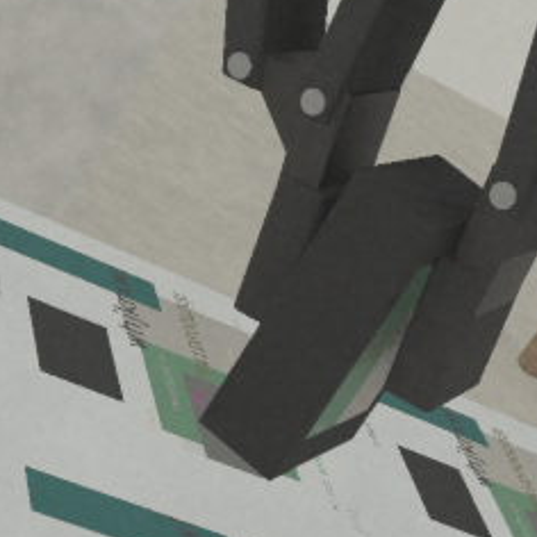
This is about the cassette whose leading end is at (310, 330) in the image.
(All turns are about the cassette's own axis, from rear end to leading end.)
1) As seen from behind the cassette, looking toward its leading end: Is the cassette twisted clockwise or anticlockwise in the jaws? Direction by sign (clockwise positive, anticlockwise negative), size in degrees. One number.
-11
